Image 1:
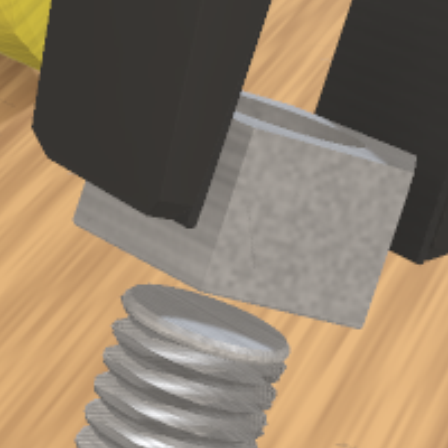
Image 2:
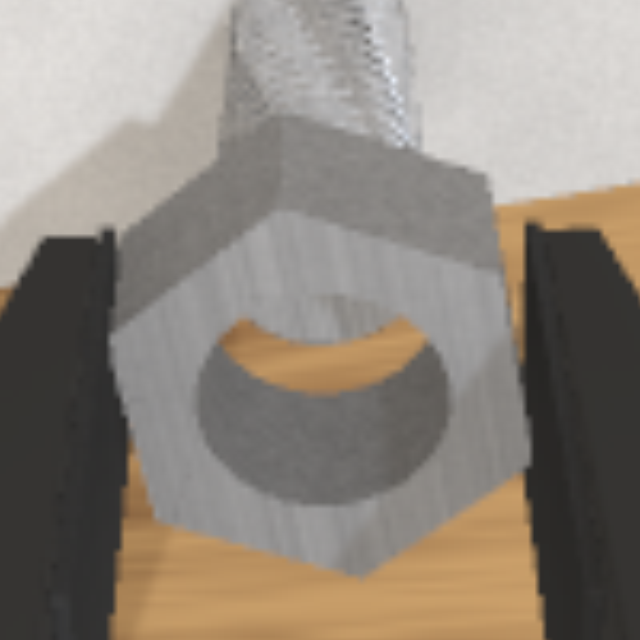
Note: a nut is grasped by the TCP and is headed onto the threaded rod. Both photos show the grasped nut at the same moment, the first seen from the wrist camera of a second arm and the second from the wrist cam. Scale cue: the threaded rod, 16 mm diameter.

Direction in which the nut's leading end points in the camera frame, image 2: [-0.01, -0.51, 0.86]
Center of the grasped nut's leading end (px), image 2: (322, 294)
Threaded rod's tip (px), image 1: (208, 316)
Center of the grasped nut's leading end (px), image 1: (226, 262)
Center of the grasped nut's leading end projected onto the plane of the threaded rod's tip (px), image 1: (208, 315)
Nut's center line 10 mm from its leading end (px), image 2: (322, 372)
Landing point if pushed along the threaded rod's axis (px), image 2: (321, 257)
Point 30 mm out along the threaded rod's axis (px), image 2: (325, 507)
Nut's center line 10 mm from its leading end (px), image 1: (262, 154)
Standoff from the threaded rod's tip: 5.0 mm
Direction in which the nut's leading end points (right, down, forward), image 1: [-0.31, 0.95, 0.01]
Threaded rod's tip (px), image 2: (321, 258)
